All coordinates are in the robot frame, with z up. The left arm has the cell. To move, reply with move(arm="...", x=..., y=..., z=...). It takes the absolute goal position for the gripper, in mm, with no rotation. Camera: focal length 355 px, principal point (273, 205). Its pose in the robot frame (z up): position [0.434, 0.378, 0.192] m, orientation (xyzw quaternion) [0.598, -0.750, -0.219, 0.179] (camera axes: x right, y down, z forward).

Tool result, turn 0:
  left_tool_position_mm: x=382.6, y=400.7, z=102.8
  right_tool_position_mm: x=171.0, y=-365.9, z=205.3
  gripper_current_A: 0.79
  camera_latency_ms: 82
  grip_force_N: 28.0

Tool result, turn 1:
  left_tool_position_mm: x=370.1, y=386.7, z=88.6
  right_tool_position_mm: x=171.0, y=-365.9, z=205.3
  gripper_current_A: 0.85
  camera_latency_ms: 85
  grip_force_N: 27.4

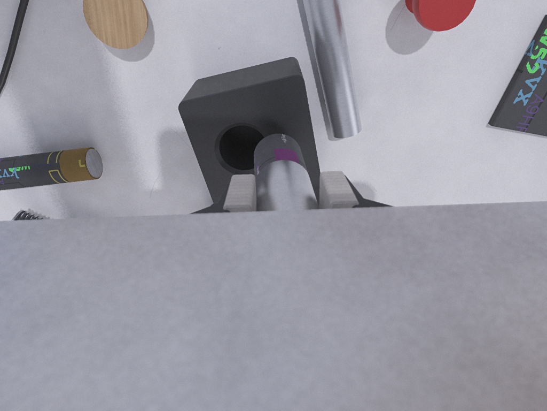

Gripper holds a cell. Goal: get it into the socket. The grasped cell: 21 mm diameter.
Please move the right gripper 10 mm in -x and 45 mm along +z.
move(arm="right", x=161.0, y=-365.9, z=250.3)
